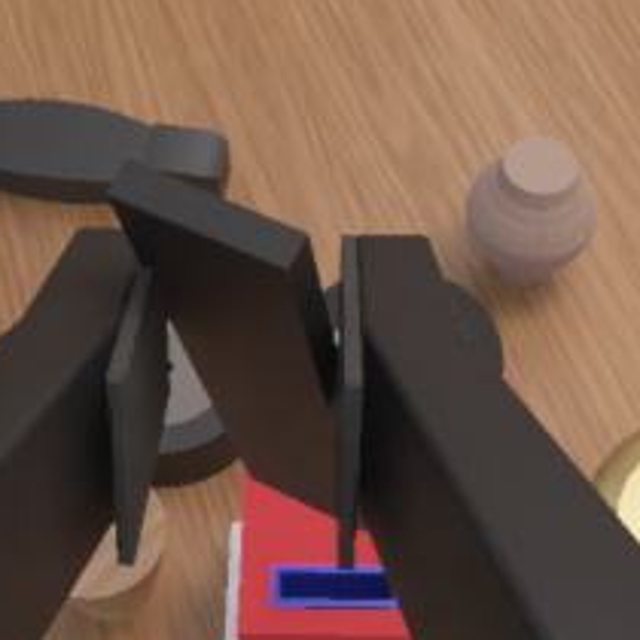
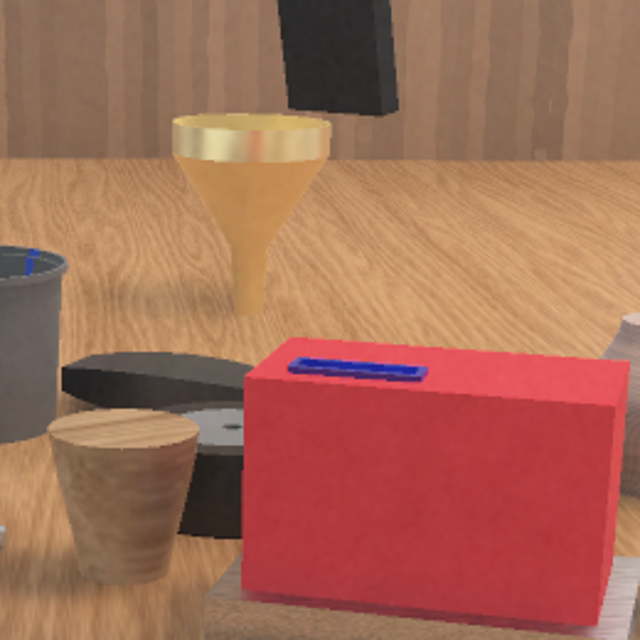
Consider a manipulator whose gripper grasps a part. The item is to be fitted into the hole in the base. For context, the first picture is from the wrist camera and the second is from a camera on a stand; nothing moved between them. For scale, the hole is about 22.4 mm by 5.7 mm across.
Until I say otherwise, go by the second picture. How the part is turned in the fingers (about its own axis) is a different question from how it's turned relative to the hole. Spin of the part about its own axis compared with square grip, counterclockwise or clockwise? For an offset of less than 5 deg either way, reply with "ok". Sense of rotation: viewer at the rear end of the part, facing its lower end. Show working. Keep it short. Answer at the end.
Across its lower end, its midline runs from (297, 106) to (390, 113)
Square in the fingers, that would run from (284, 113) to (402, 107)
So it's rolled about 27° clockwise
Final answer: clockwise

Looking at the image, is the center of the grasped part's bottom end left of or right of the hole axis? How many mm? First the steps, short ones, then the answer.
Lower end at (343, 110), hole at (358, 366)
Gap along the axis ≈ 46.3 mm
Pushed straight in, it lands at (335, 367)
Its miss has a component of 22.8 px left
Scale that way ≈ 5.39 px/mm
Offset = 22.8 / 5.39 = 4.2 mm
Final answer: left, 4.2 mm

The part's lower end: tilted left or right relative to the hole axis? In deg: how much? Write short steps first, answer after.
Lower end at (343, 110)
10 mm back along its center line: (337, 52)
If it were straight, that would be at (344, 51)
The difference has a component of 7.1 px left
At about 5.73 px/mm, that's 7.1 / 5.73 = 1.2 mm
Its rear end leans asin(1.2 / 10) = 7° that way, so its lower end points right
Final answer: right, 7 deg

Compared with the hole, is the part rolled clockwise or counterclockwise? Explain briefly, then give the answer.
Across its lower end, its midline runs from (297, 106) to (390, 113)
Matched to the hole, that would run from (284, 113) to (402, 106)
So it's rolled about 27° clockwise
Final answer: clockwise

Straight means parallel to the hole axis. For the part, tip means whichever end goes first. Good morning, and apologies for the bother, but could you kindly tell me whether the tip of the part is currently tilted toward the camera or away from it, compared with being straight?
Away

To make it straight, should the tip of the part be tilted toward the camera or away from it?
The tip should be tilted 7° toward the camera.

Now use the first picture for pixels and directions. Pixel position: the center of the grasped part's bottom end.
(312, 493)

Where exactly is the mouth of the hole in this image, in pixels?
(335, 585)

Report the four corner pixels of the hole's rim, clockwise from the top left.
(279, 571), (392, 573), (392, 600), (278, 598)

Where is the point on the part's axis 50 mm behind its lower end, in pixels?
(270, 382)

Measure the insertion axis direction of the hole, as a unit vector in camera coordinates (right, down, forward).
[0.00, 0.53, 0.85]

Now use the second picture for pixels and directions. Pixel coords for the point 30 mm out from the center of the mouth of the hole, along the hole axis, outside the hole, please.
(363, 203)

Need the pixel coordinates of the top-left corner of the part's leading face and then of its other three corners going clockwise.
(288, 109), (305, 103), (399, 110), (382, 117)

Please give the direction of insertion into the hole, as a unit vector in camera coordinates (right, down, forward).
[-0.02, 0.94, 0.34]

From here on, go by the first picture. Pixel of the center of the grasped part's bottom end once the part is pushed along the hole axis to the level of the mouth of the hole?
(315, 595)

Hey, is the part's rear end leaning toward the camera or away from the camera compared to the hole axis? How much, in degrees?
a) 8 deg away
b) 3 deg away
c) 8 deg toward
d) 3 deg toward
c

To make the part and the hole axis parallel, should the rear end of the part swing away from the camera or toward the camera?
away
